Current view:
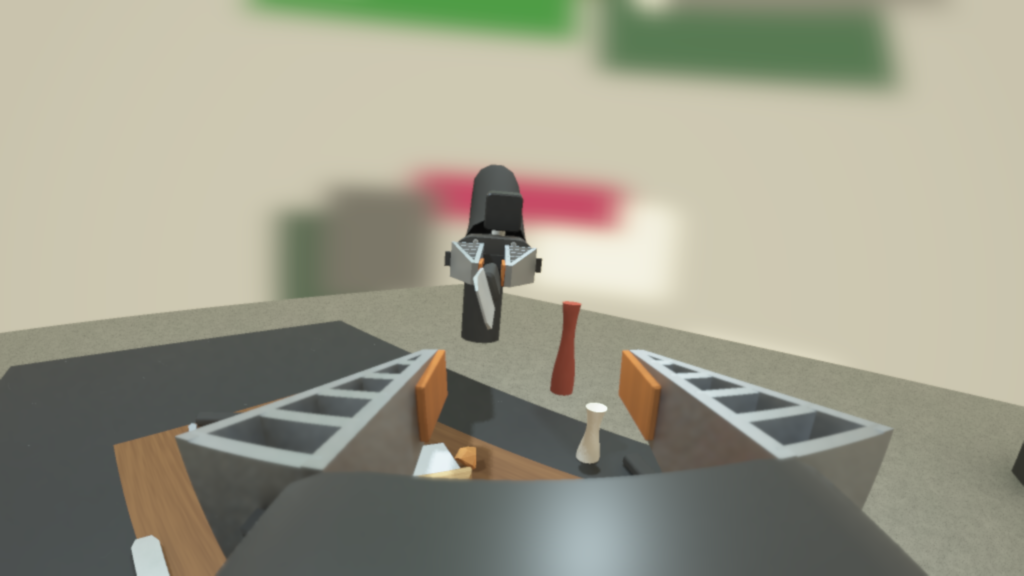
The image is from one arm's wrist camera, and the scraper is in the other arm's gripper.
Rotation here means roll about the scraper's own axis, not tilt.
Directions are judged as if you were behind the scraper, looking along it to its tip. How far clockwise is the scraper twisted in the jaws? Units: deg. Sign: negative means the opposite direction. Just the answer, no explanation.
+19.5
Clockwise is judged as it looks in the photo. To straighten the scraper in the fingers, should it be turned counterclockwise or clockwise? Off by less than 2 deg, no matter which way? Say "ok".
clockwise
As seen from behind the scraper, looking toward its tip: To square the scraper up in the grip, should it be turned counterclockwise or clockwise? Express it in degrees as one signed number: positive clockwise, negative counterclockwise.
-19.5
